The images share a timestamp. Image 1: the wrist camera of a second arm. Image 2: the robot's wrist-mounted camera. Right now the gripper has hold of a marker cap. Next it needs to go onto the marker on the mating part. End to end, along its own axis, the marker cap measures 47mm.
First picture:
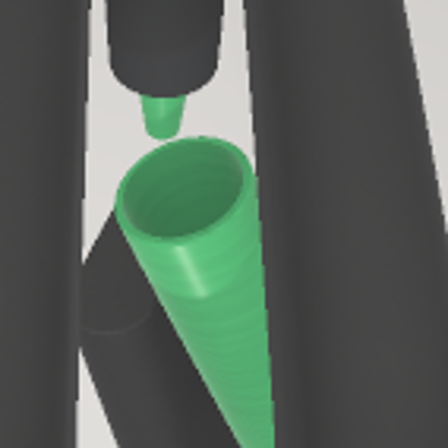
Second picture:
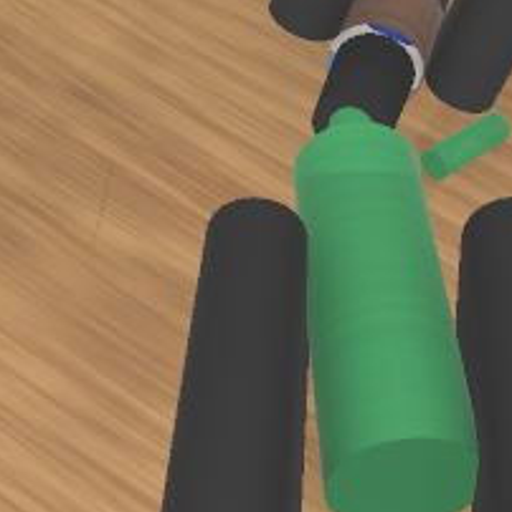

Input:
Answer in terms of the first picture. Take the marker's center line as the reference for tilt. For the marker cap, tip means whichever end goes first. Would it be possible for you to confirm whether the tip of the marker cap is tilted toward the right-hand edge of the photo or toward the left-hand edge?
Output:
It is tilted toward the left-hand edge.

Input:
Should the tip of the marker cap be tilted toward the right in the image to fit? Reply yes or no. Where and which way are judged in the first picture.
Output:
yes

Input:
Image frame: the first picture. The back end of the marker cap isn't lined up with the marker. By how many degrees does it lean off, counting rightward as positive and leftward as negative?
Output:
+18°

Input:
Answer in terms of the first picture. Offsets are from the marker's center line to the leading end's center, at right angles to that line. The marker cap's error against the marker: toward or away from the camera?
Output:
Toward

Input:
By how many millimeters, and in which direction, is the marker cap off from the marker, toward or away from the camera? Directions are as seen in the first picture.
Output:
5 mm toward the camera

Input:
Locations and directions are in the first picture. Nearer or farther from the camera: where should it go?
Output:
farther

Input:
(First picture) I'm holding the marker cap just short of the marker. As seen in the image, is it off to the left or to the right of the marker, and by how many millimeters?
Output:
To the right, 2 mm
